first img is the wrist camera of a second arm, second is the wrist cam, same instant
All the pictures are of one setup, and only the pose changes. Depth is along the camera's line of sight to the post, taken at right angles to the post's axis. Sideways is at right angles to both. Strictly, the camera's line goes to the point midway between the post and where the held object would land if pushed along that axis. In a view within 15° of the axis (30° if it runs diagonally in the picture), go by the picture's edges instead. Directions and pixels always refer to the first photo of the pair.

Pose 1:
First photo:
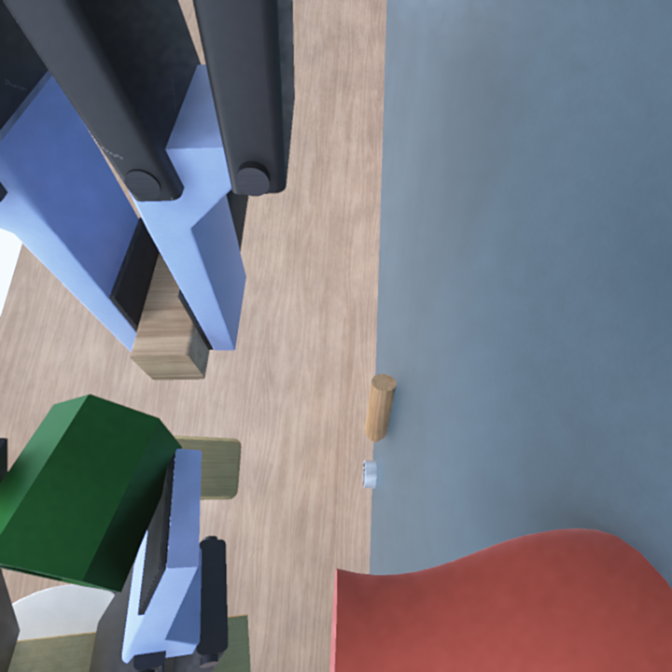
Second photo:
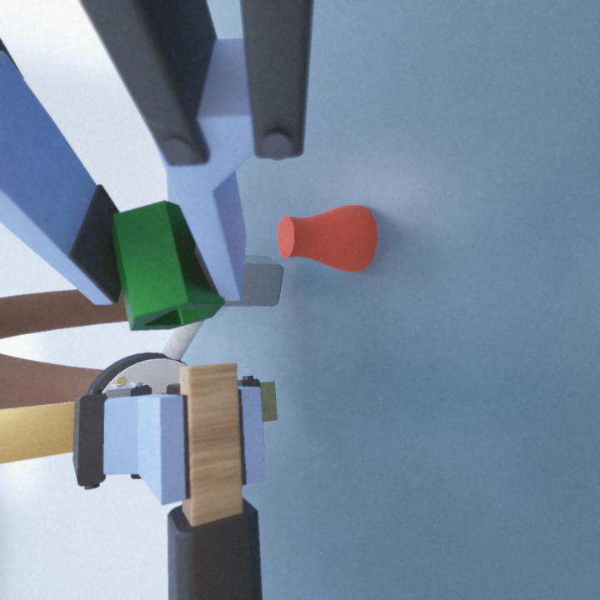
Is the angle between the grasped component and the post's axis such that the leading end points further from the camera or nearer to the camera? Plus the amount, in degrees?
3° further
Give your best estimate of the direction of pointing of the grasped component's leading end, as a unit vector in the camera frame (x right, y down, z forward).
[0.16, -0.77, 0.62]
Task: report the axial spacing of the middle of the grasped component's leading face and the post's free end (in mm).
13

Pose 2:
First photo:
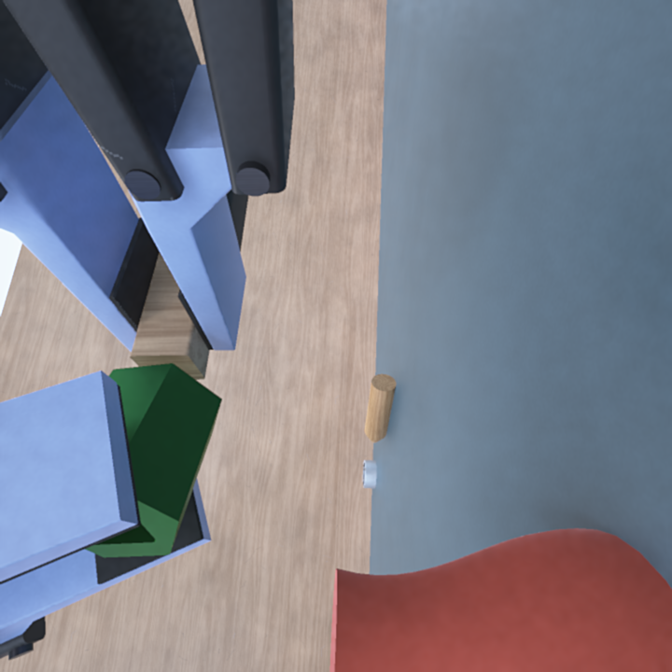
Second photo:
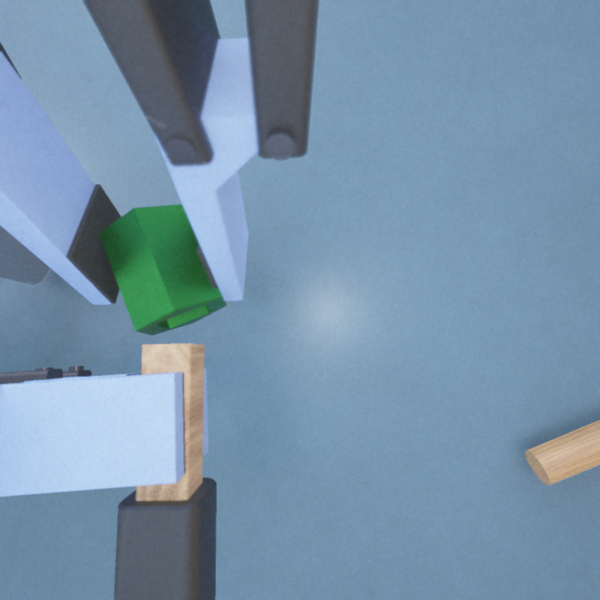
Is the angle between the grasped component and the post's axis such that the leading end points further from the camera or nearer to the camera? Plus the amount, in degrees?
19° further
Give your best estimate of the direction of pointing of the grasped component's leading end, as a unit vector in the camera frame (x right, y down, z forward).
[0.04, -0.61, 0.79]
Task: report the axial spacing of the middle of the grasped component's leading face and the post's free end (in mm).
7

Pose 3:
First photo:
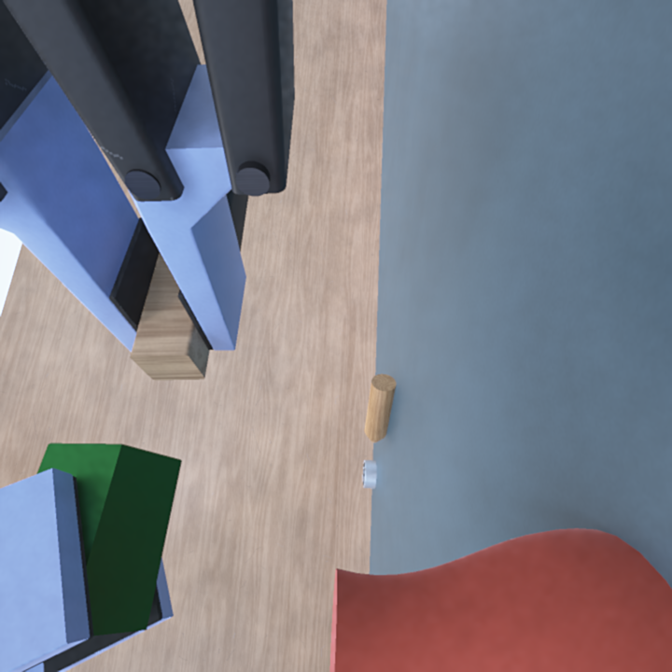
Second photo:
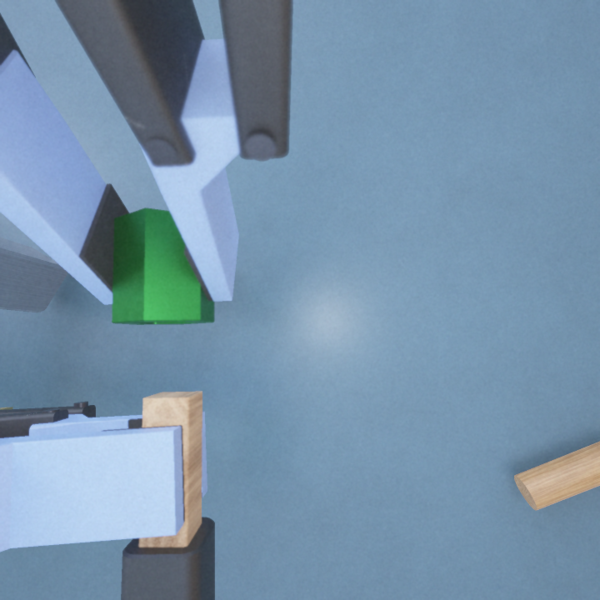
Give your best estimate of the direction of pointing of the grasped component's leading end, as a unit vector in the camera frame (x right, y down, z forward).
[0.02, -0.86, 0.51]
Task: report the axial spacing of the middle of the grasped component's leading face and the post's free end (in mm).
20

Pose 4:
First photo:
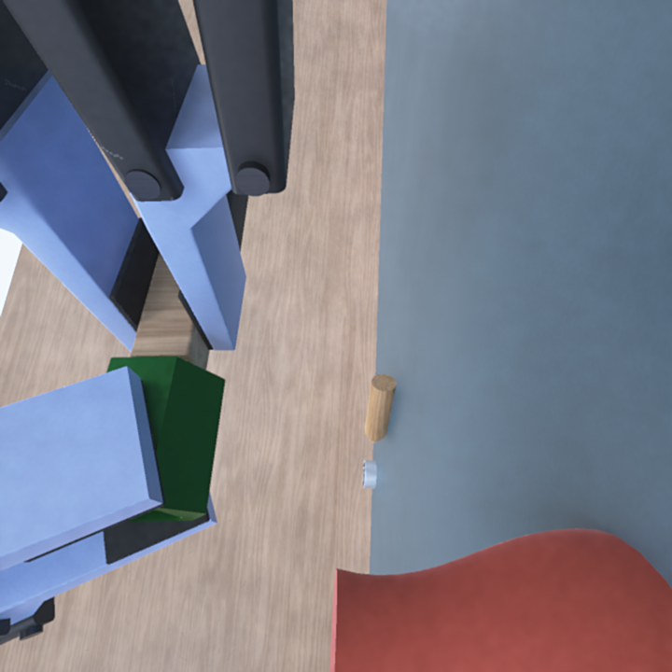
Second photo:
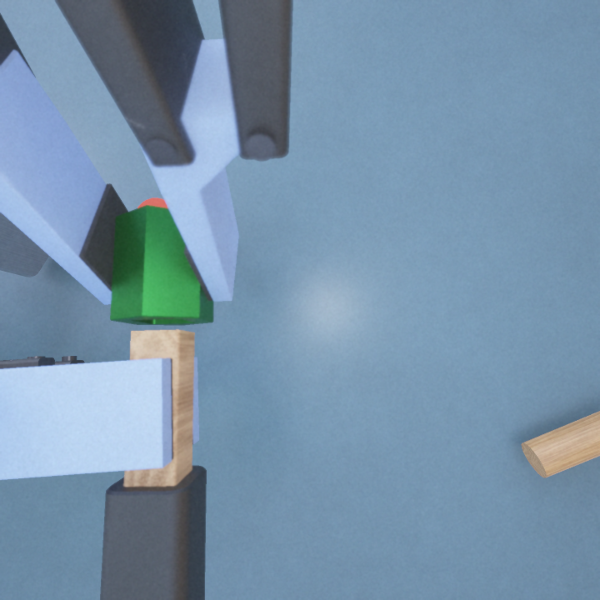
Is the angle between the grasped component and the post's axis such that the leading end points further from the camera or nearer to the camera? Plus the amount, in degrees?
0°
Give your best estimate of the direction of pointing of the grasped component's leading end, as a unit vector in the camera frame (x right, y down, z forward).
[-0.01, -0.86, 0.51]
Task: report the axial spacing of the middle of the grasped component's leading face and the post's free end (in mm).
3

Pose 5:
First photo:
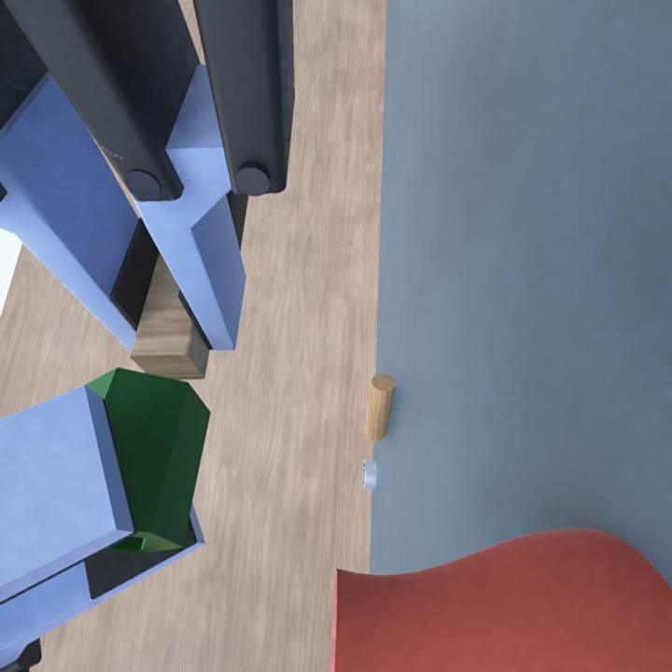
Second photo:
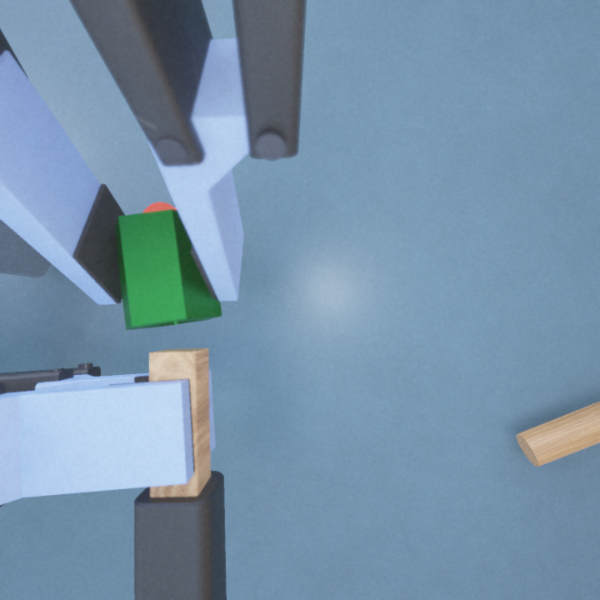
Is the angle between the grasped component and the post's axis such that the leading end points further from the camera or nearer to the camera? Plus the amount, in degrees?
6° further
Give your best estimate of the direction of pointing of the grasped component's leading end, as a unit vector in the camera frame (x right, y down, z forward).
[0.00, -0.80, 0.60]
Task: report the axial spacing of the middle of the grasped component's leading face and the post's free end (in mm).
8
